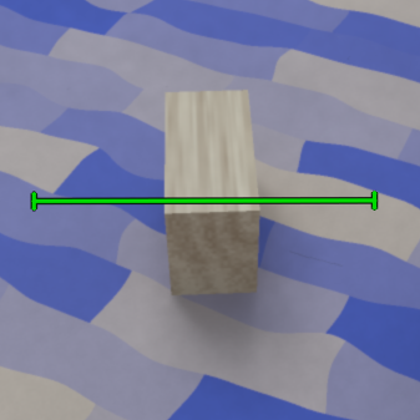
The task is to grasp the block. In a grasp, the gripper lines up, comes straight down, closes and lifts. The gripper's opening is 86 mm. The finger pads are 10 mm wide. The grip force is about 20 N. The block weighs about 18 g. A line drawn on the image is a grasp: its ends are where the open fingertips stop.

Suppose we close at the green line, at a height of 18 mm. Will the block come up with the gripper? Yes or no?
Yes
